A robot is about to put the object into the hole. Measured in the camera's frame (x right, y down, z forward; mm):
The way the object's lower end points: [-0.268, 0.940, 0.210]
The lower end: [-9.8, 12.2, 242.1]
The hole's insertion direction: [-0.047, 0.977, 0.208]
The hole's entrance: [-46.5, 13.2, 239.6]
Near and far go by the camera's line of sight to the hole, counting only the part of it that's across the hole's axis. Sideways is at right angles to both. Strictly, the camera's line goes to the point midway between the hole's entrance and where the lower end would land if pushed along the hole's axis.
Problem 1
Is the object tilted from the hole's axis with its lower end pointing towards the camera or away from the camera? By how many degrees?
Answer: 2 degrees away
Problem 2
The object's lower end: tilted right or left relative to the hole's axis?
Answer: Left
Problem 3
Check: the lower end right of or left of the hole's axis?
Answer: Right
